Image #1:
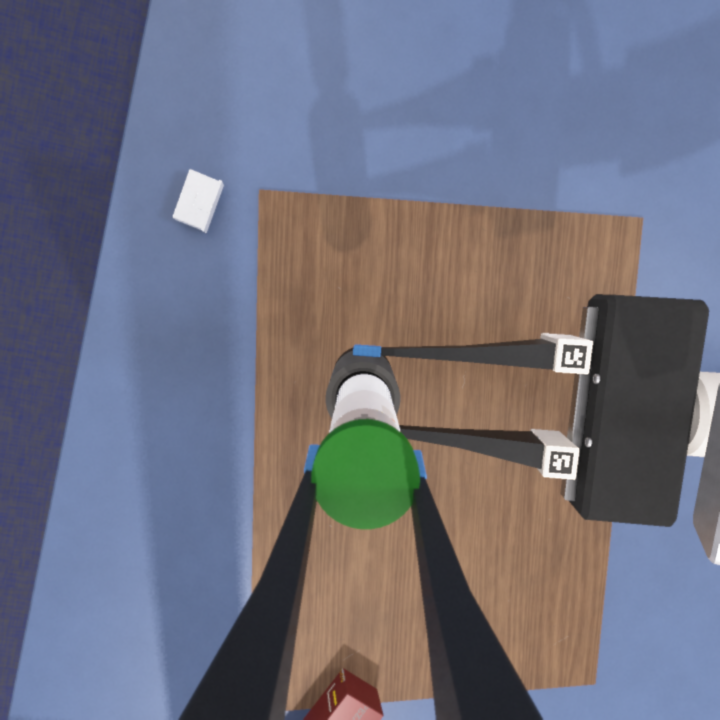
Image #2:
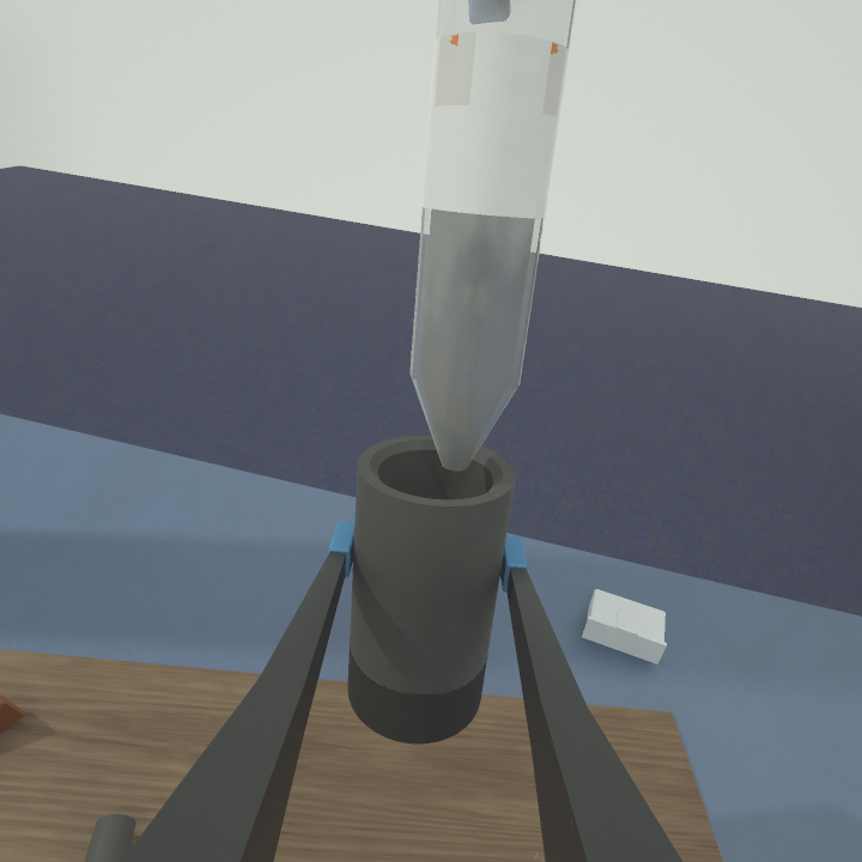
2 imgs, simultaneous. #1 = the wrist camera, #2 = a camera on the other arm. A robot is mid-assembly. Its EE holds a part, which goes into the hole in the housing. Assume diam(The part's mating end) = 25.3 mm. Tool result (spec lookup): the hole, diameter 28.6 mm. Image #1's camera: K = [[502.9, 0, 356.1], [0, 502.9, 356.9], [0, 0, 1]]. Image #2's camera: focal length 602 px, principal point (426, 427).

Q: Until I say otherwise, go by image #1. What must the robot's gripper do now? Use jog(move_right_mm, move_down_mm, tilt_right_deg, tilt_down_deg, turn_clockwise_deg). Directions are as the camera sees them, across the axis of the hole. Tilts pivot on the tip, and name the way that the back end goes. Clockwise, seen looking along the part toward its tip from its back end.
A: jog(-0.5, 4.4, 0, 0, 0)
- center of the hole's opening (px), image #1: (362, 399)
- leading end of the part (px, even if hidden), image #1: (363, 391)
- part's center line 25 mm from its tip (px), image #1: (364, 402)
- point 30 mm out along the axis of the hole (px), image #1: (363, 413)
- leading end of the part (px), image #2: (454, 465)
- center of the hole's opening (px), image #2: (436, 466)
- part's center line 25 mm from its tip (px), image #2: (465, 366)
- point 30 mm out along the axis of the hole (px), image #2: (448, 347)
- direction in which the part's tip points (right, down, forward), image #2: [-0.08, 0.92, 0.38]
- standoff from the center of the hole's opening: 1.0 mm
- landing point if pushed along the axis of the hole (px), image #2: (454, 468)
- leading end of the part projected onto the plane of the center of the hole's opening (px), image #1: (363, 390)
